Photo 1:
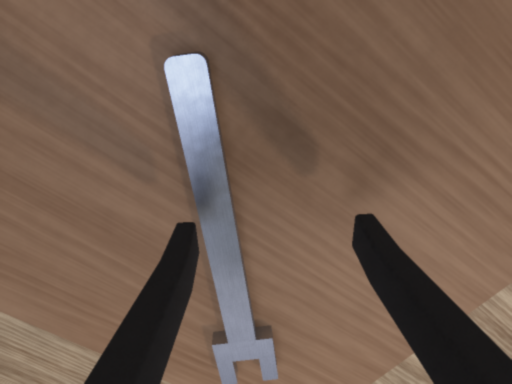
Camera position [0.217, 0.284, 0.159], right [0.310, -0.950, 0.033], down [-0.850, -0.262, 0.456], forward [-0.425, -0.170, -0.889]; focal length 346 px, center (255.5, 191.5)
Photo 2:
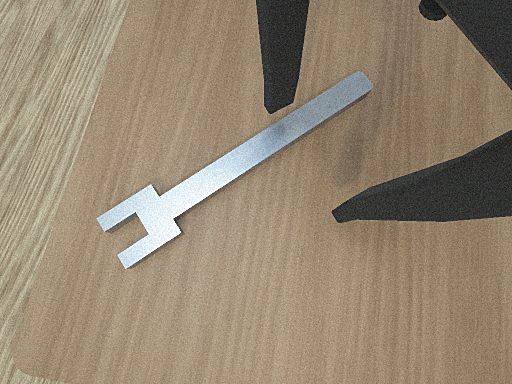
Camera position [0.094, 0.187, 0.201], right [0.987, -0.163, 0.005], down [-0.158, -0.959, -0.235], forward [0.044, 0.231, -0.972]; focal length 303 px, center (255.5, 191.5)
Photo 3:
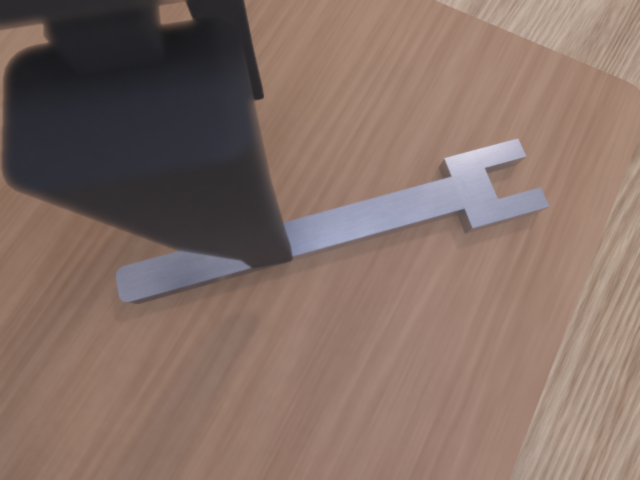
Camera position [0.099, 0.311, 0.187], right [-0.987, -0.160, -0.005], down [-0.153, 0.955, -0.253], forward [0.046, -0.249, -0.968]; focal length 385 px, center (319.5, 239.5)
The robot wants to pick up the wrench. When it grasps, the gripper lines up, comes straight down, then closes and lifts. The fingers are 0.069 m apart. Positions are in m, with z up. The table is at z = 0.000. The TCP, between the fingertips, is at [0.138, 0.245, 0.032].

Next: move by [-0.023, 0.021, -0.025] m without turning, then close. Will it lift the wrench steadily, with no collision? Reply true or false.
true

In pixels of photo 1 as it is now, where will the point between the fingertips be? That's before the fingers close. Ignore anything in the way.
[219, 233]
